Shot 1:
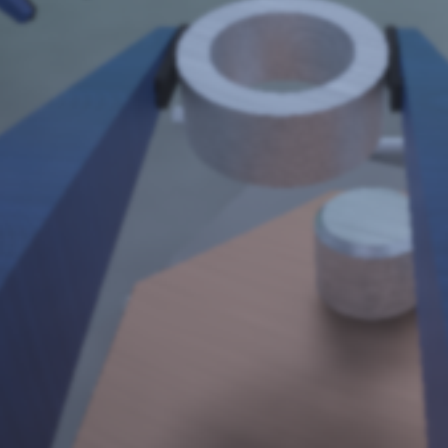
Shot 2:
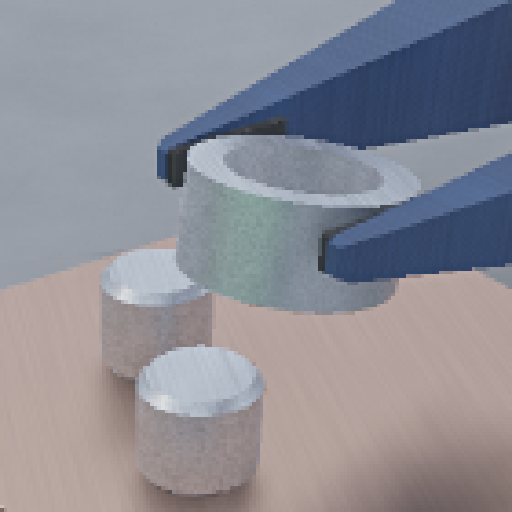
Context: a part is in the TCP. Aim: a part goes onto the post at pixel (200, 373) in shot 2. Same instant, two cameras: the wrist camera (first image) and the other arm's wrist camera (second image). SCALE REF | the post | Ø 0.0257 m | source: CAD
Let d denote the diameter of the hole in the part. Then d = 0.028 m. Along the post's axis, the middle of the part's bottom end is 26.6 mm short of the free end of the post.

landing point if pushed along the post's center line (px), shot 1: (288, 226)
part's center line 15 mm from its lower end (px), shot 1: (282, 60)
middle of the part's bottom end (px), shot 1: (284, 121)
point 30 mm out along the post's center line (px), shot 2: (205, 224)
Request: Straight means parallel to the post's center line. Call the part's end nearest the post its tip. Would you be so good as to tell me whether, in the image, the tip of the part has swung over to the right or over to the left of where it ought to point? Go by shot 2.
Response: It has swung 6° over to the left.
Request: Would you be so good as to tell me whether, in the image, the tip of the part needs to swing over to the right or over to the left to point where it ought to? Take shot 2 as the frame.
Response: It needs to swing 6° over to the right.
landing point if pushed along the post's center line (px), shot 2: (274, 404)
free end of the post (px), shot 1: (372, 215)
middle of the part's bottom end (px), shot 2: (284, 271)
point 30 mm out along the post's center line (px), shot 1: (373, 96)
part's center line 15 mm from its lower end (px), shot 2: (300, 183)
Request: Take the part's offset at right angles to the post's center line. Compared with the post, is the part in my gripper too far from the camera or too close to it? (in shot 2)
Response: It's too close to the camera.
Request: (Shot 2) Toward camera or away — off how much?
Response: 11.2 mm toward the camera.
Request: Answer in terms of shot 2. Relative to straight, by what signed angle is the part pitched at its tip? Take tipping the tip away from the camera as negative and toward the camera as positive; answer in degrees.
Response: +7°
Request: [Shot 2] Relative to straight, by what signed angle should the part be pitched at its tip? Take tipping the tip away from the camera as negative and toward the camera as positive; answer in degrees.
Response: -7°
